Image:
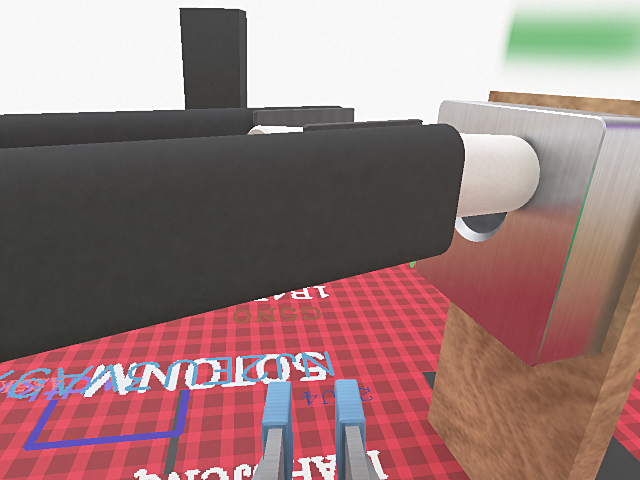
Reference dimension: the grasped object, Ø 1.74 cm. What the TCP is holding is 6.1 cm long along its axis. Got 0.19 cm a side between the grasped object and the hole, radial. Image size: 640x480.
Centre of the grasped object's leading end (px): [503, 174]
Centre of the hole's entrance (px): [474, 193]
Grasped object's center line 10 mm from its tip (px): [474, 175]
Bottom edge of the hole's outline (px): [473, 233]
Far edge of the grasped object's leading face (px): [471, 175]
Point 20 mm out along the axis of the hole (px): [406, 195]
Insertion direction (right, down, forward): [0.95, -0.06, 0.30]
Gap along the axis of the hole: 2.2 mm
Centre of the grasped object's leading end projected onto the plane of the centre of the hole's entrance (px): [510, 174]

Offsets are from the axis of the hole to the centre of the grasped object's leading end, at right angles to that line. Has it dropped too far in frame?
No

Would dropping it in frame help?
Yes

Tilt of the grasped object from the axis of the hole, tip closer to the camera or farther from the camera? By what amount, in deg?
Farther, 13.7 degrees

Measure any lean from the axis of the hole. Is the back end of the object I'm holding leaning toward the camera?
Yes.

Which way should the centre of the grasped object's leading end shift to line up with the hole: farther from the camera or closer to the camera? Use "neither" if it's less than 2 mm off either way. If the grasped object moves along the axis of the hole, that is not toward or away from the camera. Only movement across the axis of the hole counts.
Farther
